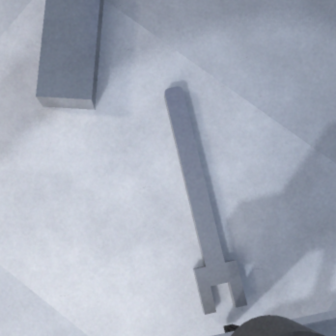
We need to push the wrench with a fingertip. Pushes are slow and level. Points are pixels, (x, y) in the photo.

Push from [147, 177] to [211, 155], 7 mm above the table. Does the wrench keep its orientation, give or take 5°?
No
